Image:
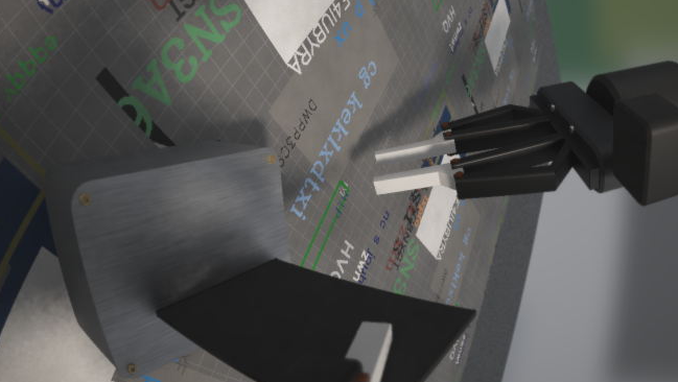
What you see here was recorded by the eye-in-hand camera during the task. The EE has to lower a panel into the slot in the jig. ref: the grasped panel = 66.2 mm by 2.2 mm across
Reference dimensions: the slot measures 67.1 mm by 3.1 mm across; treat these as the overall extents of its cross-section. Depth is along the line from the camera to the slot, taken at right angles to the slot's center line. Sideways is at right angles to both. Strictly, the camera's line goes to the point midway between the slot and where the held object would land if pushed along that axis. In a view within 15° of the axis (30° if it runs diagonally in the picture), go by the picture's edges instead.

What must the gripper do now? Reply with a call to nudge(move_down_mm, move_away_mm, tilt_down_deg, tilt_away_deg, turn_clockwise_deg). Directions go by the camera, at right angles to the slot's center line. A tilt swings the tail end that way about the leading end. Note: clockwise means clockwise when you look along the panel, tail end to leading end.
nudge(-0.1, 0.3, 0, 0, 0)
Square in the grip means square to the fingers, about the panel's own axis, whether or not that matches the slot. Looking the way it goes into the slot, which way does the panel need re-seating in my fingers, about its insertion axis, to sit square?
Clockwise
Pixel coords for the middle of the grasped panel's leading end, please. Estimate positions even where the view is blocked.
x=222, y=286
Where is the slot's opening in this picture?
x=222, y=285
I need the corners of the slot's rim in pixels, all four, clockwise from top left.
x=155, y=310, x=276, y=257, x=277, y=263, x=157, y=318
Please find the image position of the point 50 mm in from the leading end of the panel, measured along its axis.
x=312, y=325
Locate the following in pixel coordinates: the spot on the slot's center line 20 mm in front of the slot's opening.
x=253, y=300
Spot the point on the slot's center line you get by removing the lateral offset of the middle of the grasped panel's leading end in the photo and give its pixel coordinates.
x=223, y=286
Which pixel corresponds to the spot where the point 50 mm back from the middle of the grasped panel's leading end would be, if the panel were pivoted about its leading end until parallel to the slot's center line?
x=312, y=325
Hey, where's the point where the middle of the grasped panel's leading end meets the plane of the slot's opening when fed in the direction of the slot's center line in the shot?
x=221, y=285
